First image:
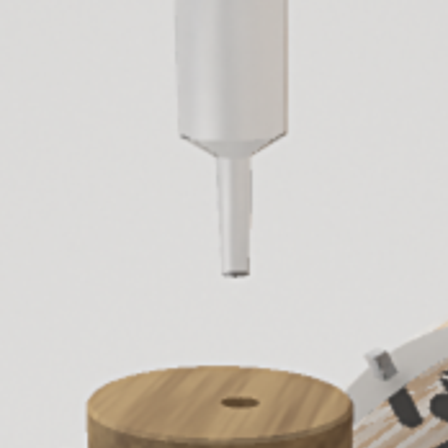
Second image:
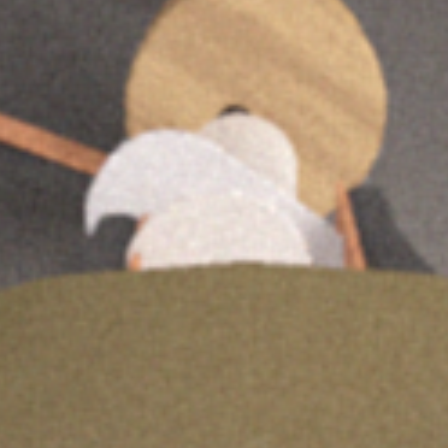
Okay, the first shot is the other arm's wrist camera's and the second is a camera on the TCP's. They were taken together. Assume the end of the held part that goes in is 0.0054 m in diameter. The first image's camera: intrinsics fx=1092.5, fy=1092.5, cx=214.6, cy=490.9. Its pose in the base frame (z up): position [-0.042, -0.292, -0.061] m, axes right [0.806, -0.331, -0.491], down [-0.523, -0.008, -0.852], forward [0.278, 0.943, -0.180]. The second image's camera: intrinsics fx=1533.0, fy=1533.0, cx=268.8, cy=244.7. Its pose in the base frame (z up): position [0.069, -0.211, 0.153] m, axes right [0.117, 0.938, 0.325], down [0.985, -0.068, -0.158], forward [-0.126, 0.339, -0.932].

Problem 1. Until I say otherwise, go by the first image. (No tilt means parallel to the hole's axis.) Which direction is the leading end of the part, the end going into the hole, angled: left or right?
right

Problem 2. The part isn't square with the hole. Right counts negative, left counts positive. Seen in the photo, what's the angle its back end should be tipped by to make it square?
-2°

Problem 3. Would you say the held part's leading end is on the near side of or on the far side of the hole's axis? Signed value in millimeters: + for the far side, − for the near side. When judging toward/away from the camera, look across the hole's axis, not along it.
1.4

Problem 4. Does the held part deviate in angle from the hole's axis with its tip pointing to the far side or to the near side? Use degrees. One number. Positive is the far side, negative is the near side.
3

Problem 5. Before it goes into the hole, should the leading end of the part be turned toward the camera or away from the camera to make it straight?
toward

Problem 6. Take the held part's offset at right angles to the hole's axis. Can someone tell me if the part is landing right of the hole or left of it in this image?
It's landing left of it.

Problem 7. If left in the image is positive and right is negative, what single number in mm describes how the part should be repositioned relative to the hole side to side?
-0.9 mm
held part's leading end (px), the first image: (235, 274)
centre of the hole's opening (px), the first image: (240, 402)
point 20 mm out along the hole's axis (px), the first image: (241, 275)
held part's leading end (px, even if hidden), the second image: (244, 146)
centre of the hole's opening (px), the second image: (234, 123)
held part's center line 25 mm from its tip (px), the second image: (238, 177)
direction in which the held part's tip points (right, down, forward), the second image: [0.02, -0.23, 0.97]
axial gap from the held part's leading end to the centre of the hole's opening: 19.9 mm
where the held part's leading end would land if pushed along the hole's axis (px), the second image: (244, 121)
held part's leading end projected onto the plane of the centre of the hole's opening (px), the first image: (234, 400)

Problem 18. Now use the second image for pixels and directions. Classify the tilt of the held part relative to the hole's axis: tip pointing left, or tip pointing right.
right
